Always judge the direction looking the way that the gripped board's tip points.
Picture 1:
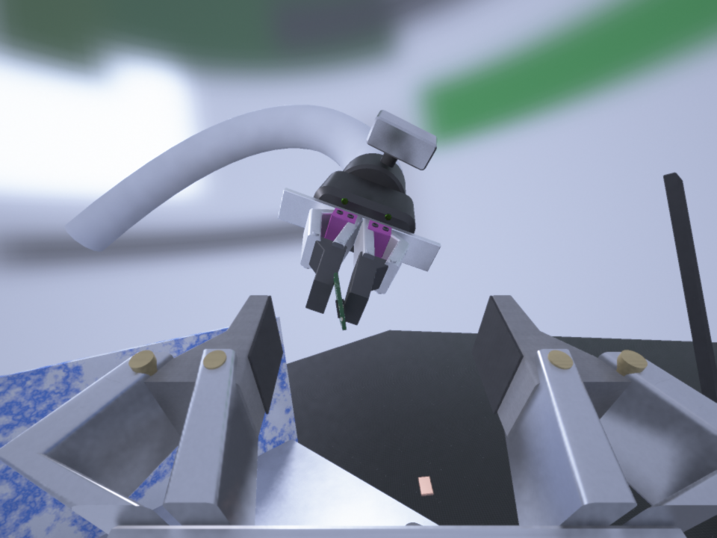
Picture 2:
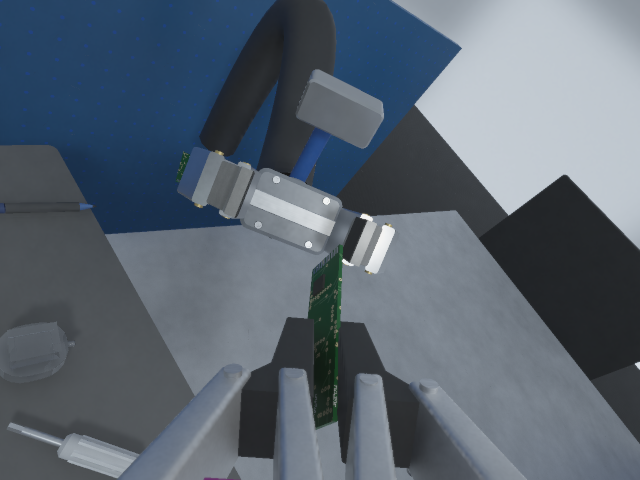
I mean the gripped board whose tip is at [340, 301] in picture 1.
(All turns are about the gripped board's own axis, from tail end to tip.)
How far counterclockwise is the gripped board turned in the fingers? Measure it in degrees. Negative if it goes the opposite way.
-28
